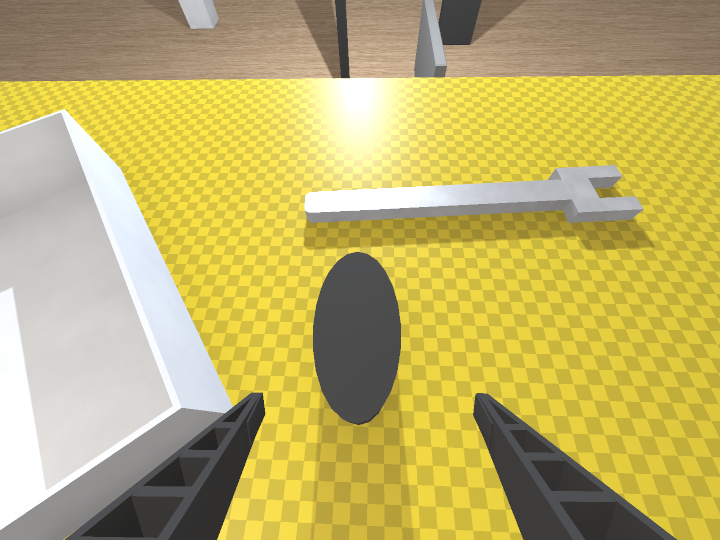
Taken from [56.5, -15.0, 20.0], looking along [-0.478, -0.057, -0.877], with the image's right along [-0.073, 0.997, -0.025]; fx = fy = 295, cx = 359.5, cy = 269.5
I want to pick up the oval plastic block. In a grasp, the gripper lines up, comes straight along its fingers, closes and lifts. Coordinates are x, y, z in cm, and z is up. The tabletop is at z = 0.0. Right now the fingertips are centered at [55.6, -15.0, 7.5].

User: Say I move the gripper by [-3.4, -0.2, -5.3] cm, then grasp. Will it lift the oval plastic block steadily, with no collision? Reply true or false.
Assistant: true

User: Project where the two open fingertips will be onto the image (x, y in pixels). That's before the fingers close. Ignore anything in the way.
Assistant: [300, 349] and [435, 349]

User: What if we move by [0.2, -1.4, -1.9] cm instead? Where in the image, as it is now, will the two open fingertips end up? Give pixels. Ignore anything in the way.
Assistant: [245, 409] and [429, 410]

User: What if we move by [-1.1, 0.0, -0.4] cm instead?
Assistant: [273, 375] and [468, 376]

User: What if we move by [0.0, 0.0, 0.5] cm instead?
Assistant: [260, 402] and [478, 403]

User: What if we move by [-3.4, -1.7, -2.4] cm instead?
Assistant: [261, 332] and [417, 332]
